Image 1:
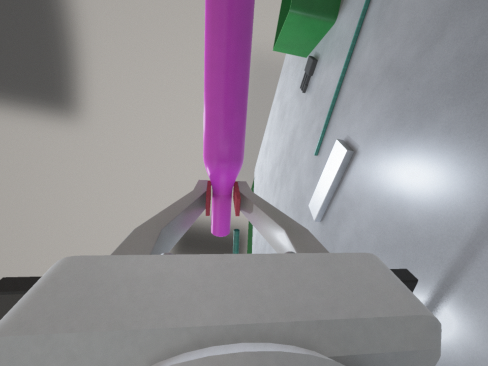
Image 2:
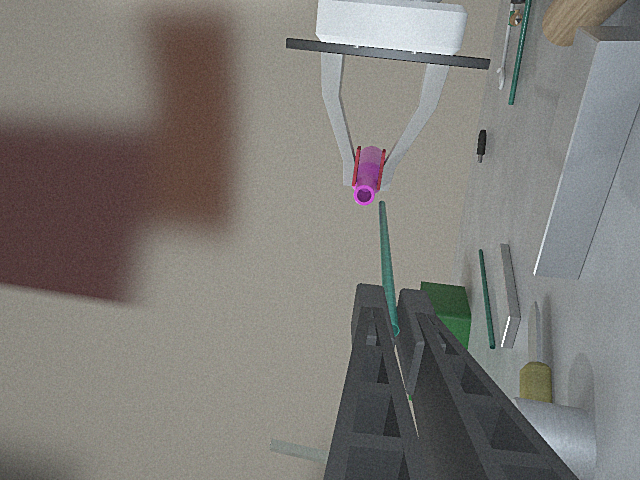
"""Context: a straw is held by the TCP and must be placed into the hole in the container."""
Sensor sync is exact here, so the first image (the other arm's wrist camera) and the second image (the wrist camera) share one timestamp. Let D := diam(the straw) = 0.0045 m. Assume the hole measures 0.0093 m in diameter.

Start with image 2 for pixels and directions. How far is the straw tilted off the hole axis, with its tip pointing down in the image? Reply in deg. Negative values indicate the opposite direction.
1

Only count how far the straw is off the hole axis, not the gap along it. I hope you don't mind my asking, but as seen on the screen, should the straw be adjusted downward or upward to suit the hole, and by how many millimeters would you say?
Upward, 5.1 mm

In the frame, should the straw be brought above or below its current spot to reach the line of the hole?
Above

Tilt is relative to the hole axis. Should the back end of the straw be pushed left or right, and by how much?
Left, 2°

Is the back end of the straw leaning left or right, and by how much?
Right, 2°

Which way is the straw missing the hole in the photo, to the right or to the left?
It's missing it to the right.
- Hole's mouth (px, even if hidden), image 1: [220, 231]
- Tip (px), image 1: [236, 230]
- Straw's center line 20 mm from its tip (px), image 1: [235, 253]
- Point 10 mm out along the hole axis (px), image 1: [220, 243]
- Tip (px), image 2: [381, 204]
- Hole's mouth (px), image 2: [364, 195]
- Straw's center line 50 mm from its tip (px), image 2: [383, 225]
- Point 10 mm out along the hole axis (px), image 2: [363, 199]
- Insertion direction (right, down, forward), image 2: [0.15, -0.33, 0.93]
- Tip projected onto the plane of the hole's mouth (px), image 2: [381, 203]
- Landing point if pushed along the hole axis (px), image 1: [236, 229]

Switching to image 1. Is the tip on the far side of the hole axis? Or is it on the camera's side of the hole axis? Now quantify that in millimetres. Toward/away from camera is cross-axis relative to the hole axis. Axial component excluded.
Far side, 4.8 mm
